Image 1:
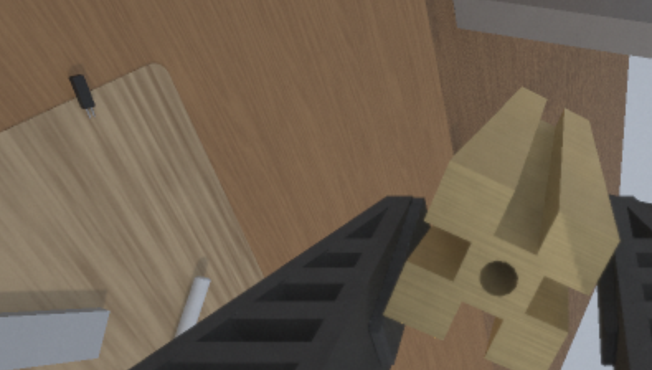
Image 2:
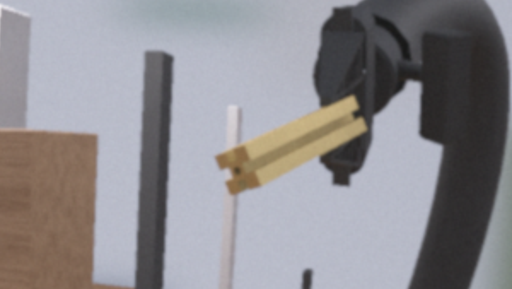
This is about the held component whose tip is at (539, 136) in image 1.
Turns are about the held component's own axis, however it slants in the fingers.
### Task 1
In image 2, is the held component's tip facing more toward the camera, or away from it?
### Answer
toward
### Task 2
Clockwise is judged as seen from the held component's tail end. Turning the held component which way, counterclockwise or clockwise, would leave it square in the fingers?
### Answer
counterclockwise
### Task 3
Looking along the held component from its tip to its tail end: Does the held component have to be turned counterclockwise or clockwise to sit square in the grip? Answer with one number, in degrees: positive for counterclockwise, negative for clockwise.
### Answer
-26
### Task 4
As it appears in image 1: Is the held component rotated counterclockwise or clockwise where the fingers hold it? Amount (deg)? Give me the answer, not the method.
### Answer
26 degrees clockwise
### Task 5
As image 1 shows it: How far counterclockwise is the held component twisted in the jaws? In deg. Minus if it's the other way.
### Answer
-26
